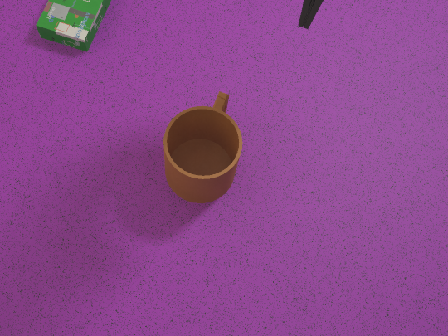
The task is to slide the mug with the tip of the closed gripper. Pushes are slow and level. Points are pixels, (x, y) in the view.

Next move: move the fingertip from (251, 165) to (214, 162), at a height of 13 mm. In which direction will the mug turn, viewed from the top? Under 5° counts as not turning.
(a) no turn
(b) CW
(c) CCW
a

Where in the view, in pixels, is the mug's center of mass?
(203, 154)

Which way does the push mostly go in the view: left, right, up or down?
left
